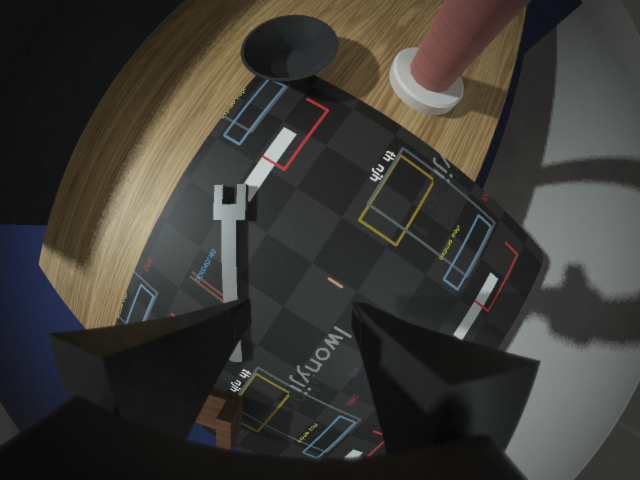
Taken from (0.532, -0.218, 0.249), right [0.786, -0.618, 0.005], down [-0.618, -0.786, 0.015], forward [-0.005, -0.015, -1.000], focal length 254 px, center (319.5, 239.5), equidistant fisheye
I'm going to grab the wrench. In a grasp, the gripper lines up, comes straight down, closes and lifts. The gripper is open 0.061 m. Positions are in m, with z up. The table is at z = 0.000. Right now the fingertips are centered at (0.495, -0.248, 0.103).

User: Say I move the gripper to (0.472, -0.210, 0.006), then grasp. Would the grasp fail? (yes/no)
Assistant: yes

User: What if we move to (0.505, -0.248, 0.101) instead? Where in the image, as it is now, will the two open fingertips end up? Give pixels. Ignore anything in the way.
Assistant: (263, 301) and (364, 303)

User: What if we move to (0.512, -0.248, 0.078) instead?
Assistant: (278, 287) and (366, 288)

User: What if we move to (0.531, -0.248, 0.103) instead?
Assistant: (295, 277) and (397, 277)

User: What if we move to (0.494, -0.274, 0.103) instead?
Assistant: (277, 345) and (374, 346)
